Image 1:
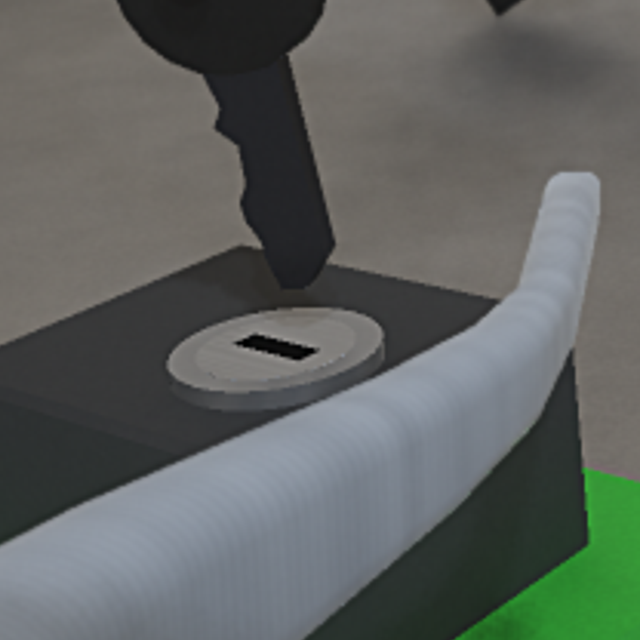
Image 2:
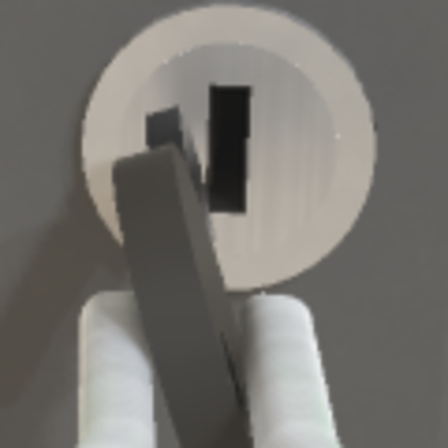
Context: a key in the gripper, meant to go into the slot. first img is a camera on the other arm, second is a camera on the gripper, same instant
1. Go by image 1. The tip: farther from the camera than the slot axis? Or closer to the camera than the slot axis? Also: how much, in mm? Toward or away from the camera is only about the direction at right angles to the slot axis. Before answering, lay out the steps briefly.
Image 1: tip at [299, 284], slot at [276, 347]
Image 2: tip at [179, 154], slot at [227, 149]
Let g be the gap along the axis, d the offset away from image 1's camera, and s the offset to the right in image 1
s ≈ 2.6 mm
In image 1 it looks 5.2 mm out along the axis: 0.93 g + 0.37 d = 5.2
In image 2 it looks 0.8 mm out along the axis: 0.23 g + 0.81 d - 0.54 s = 0.8
Solving: g = 5.1 mm, d = 1.3 mm
Answer: 1.3 mm farther

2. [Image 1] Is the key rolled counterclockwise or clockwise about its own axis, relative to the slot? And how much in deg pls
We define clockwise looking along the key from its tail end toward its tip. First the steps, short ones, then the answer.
Across its tip, its midline runs from [287, 284] to [311, 283]
Matched to the slot, that would run from [289, 283] to [308, 285]
So it's rolled about 18° counterclockwise
Answer: 18° counterclockwise

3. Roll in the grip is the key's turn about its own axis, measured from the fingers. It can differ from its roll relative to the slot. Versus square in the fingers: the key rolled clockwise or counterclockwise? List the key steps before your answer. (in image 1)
Across its tip, its midline runs from [287, 284] to [311, 283]
Square in the fingers, that would run from [289, 283] to [308, 285]
So it's rolled about 18° counterclockwise
Answer: Counterclockwise

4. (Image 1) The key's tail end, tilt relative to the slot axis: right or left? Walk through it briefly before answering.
Tip at [299, 284]
20 mm back along its center line: [243, 69]
If it were straight, that would be at [272, 64]
The difference has a component of 29.4 px left
At about 12.02 px/mm, that's 29.4 / 12.02 = 2.4 mm
Its tail end leans asin(2.4 / 20) = 7° that way, so its tip points right
Answer: Left
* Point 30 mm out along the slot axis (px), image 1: [234, 15]
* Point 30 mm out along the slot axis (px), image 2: [204, 280]
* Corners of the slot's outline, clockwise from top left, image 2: [209, 84], [251, 86], [245, 214], [204, 212]
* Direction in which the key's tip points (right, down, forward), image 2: [0.02, -0.31, 0.95]
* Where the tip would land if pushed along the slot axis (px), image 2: [183, 136]
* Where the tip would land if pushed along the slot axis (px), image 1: [305, 337]

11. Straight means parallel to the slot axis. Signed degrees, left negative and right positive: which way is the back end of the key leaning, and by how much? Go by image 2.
+5°

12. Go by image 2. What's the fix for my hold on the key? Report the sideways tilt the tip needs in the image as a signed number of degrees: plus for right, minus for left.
5°
